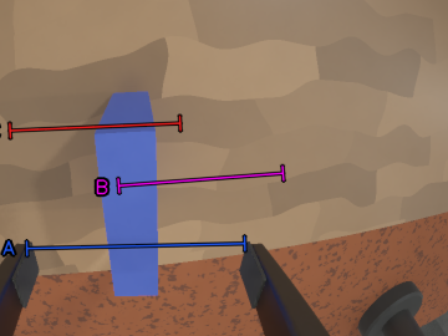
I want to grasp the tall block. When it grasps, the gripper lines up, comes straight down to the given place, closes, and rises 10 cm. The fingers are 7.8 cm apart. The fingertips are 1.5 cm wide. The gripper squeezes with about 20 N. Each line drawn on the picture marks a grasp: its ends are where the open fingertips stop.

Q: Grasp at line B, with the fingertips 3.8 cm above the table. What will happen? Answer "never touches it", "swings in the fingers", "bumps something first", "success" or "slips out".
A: bumps something first
